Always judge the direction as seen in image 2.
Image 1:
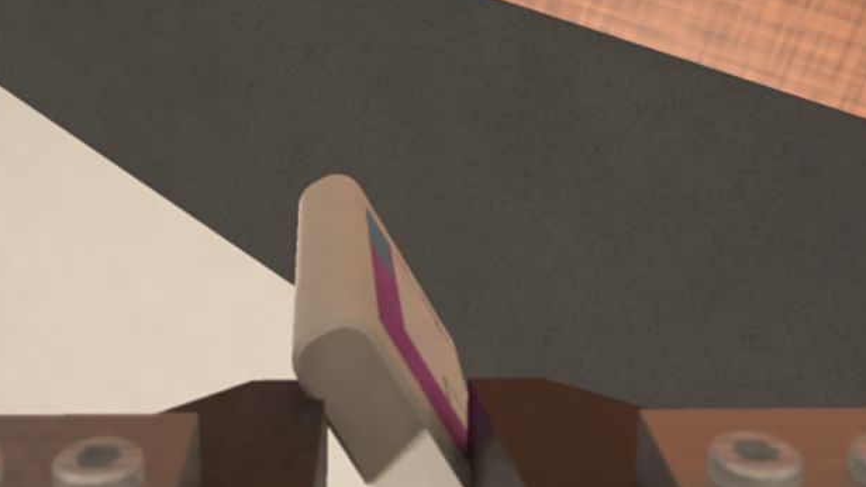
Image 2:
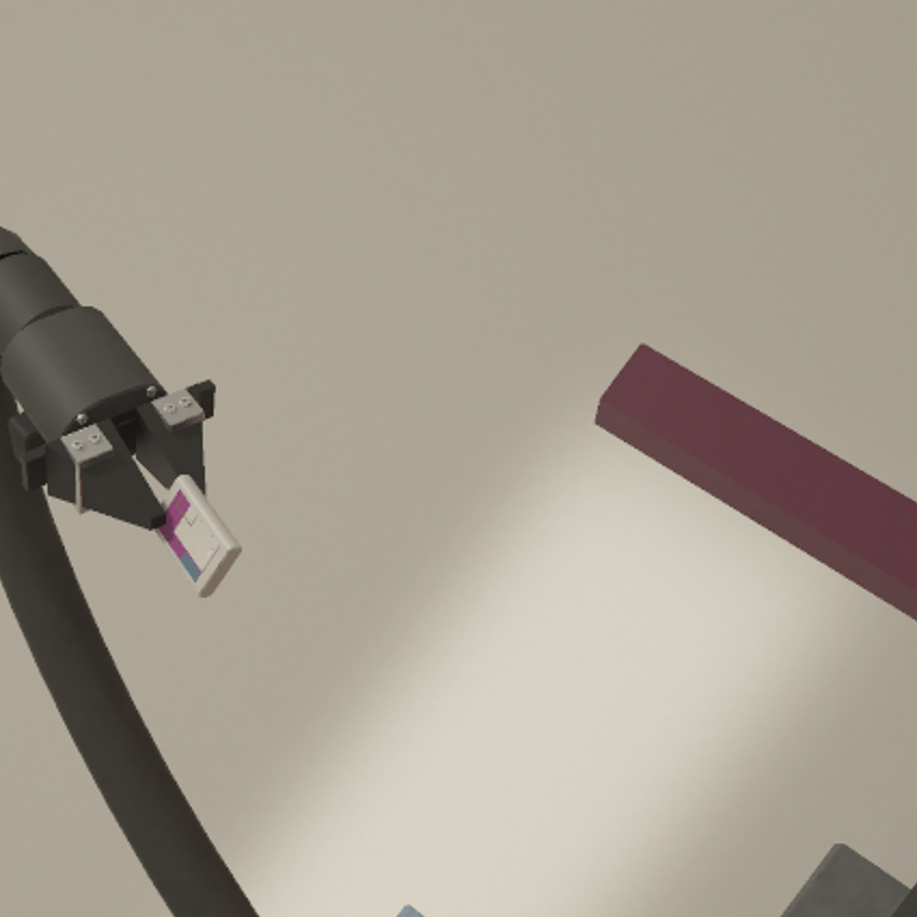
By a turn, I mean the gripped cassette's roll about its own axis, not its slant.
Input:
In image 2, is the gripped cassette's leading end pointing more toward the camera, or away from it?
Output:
toward

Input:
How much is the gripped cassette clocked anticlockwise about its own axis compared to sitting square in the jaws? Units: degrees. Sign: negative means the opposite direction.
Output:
-29
